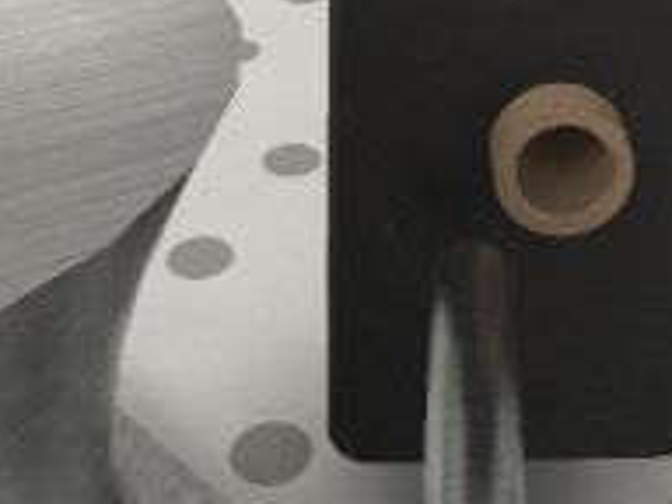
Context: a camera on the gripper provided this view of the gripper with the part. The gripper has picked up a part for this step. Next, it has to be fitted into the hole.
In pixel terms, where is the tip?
(472,276)

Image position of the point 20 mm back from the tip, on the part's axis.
(474,443)

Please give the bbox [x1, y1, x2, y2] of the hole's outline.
[515, 128, 613, 217]

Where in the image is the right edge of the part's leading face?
(512,271)

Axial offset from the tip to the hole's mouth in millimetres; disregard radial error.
2.2 mm

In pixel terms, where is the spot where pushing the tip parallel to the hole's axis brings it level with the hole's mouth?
(470,261)

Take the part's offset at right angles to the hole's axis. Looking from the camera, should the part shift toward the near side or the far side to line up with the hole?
Near side

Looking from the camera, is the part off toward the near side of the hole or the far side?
Far side

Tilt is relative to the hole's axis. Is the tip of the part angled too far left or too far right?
Too far right

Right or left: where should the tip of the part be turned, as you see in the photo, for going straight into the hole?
left
